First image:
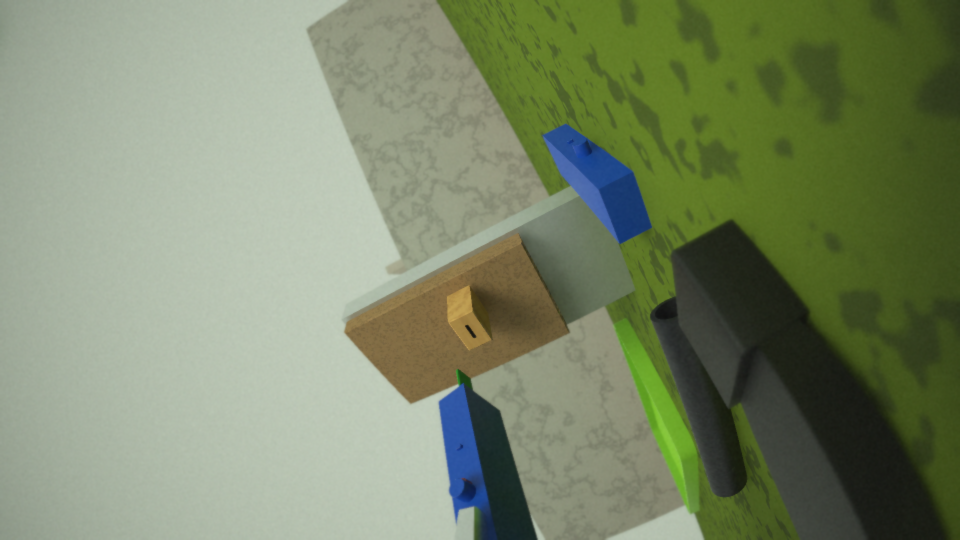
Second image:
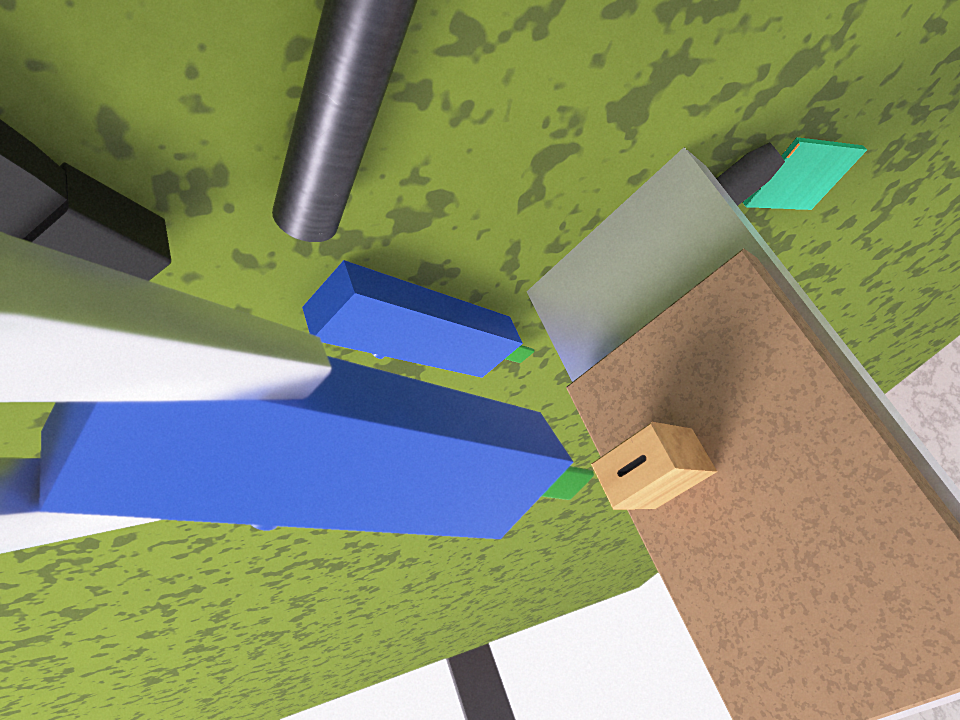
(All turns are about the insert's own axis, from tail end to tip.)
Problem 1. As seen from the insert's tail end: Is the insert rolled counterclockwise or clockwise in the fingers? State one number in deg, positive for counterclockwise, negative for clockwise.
12
